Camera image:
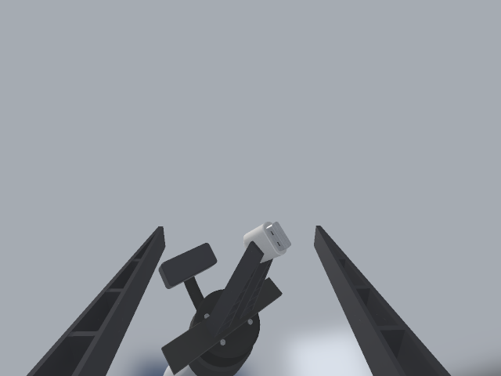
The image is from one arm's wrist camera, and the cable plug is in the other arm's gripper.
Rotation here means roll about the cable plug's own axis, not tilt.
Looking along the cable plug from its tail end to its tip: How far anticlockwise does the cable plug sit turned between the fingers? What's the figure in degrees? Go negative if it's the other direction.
-5

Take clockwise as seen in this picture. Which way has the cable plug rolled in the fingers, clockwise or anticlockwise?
anticlockwise
